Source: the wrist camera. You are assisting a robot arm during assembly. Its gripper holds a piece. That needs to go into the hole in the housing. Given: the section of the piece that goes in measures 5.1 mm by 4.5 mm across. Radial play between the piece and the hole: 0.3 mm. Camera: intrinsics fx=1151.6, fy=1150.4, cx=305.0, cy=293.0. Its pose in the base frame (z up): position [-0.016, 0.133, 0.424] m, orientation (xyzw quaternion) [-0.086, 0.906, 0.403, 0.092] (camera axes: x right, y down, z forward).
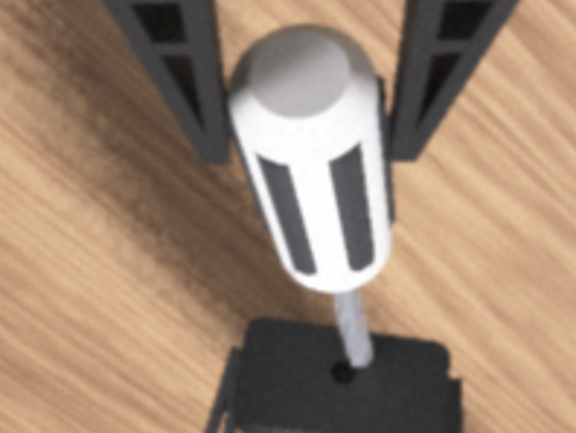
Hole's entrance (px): [343, 372]
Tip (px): [360, 356]
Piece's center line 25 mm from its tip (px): [352, 319]
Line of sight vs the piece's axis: 16°
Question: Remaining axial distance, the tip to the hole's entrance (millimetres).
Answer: Can't tell exactly from nearly end-on: roughly 0 to 6 mm. A look from the side would help.
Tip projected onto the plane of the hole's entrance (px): [360, 359]
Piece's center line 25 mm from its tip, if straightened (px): [364, 320]
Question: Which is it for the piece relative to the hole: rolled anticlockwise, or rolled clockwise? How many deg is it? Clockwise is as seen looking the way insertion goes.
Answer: Can't tell exactly from this view: somewhere between 3° clockwise and 26° anticlockwise. A closer look or another angle would help.
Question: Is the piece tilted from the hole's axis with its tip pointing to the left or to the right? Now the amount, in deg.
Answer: Right, 5°
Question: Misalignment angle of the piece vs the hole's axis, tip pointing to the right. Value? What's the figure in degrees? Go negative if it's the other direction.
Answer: 5
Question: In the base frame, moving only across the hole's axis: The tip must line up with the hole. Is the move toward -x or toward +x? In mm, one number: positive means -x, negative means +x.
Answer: -3
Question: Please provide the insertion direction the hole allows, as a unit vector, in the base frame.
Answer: [0.00, 0.92, -0.40]
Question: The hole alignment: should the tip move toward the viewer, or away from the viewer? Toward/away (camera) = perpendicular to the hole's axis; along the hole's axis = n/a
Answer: Toward
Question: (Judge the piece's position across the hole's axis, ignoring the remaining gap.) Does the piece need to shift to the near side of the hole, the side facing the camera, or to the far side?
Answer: near
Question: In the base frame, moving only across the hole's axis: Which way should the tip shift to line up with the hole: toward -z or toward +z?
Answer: +z
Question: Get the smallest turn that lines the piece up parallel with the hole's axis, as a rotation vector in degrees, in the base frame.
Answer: [1, -2, -5]
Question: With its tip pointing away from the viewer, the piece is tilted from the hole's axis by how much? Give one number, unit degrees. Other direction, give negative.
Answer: 0
